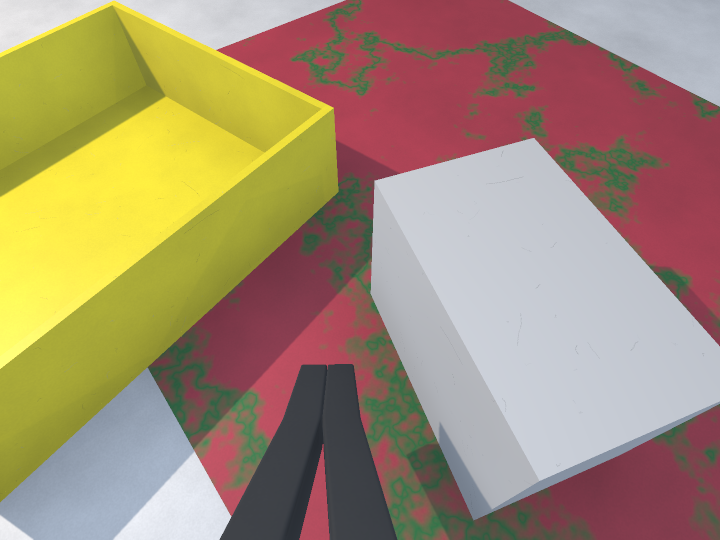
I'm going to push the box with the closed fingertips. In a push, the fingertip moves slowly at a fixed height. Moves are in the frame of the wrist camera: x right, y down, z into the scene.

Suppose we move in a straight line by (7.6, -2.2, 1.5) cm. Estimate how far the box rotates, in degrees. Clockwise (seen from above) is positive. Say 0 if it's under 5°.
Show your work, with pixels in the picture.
The push goes from (327, 378) to (543, 306).
In the picture, it goes mostly right.
The center of mass is at (504, 325). Projected to the push's height, it's at (509, 317).
The push's line passes through the center of mass.
Pushing right, through the center of mass, slides it with almost no turn.
Answer: 0

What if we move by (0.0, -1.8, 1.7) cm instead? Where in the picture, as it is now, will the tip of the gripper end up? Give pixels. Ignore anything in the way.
(331, 318)

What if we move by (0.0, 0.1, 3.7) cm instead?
(334, 360)

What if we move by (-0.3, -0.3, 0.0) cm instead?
(318, 369)

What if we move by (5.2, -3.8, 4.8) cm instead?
(455, 265)

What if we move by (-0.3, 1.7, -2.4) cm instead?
(309, 460)

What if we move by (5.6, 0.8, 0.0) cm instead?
(498, 403)

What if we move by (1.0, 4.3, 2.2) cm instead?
(359, 478)
